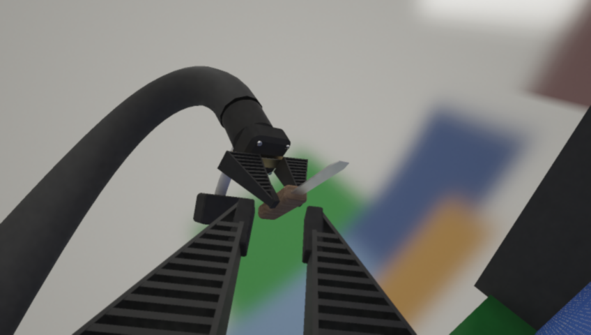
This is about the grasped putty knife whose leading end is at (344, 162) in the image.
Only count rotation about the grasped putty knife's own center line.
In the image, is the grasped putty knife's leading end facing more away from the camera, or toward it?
Toward
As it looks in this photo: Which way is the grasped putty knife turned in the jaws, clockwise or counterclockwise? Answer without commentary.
Clockwise
